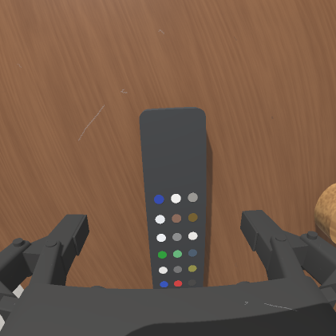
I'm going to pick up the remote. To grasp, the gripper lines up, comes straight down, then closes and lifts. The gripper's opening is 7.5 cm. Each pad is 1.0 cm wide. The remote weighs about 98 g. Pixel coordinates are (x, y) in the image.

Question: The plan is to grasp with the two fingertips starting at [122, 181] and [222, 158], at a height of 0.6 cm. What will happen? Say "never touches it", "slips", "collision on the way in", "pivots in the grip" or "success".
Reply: success
